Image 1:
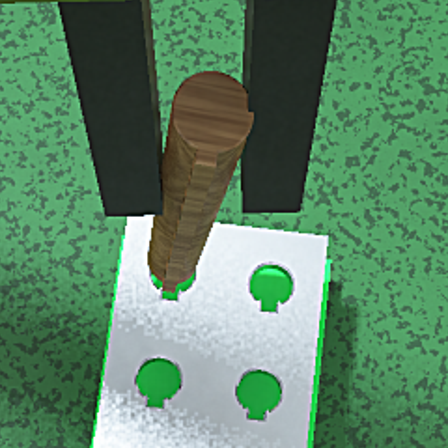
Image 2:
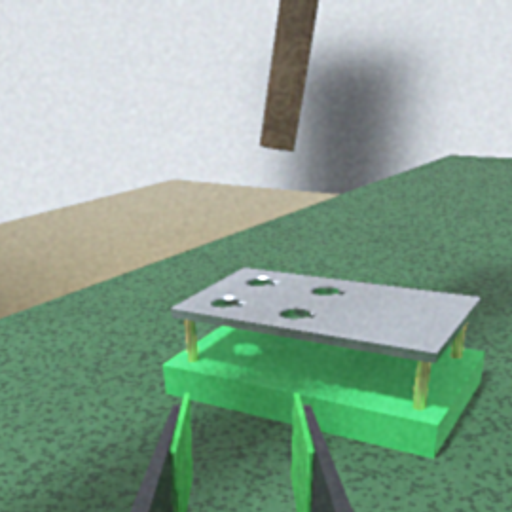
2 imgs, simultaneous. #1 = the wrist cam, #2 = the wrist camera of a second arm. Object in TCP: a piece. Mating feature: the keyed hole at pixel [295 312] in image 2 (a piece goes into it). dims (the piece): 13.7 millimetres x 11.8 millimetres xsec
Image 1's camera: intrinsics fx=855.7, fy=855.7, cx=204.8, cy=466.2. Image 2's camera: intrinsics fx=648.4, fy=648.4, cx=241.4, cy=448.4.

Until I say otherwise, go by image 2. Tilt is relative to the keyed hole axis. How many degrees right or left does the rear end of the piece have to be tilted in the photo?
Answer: 11° left.
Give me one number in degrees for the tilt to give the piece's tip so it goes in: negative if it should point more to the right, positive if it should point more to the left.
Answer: -11°
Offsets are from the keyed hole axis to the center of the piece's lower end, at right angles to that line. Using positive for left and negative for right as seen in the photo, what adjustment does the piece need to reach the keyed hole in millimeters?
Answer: -7.2 mm
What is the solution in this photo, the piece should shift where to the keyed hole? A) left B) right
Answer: B
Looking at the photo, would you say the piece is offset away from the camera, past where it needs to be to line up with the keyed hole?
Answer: Yes
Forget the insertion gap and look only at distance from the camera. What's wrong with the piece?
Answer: Too far from the camera.
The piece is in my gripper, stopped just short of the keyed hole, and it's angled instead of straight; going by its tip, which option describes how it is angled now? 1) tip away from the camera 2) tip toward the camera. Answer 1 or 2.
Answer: 2
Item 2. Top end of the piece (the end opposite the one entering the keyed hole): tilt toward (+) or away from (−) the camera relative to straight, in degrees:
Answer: -2°
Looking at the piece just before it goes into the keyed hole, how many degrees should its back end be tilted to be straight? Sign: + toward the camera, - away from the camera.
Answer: +2°
